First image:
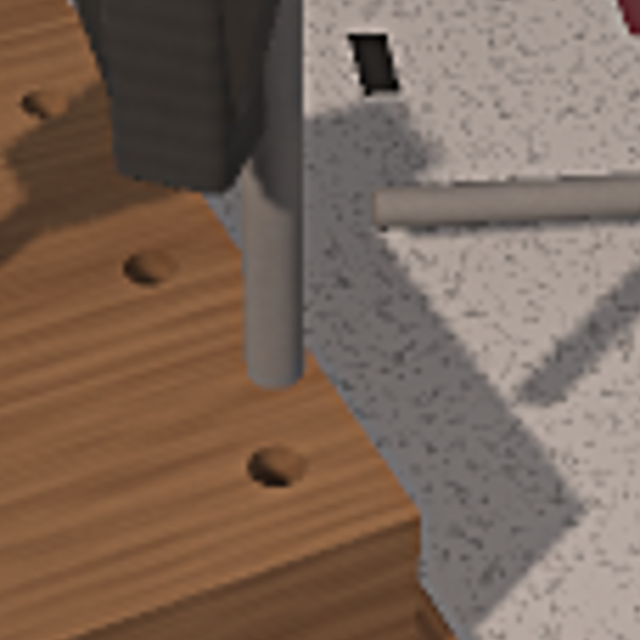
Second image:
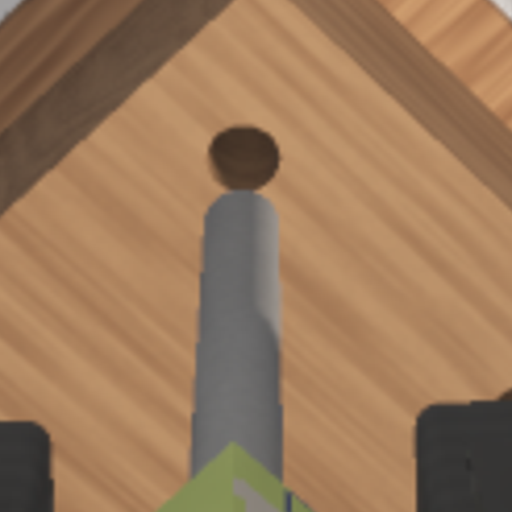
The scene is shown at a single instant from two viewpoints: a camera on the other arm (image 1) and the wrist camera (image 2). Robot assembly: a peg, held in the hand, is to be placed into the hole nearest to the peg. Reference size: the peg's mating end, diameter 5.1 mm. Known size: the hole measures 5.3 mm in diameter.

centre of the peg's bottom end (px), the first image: (275, 374)
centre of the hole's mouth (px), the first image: (276, 466)
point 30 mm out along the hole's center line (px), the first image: (271, 198)
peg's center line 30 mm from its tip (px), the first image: (270, 79)
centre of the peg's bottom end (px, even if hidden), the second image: (241, 219)
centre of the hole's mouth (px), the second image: (243, 158)
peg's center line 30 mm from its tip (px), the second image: (237, 435)
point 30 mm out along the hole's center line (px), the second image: (239, 346)
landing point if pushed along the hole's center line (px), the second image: (242, 158)
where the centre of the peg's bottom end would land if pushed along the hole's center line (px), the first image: (277, 466)

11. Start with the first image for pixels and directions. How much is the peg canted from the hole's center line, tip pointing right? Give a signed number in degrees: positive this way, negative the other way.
0
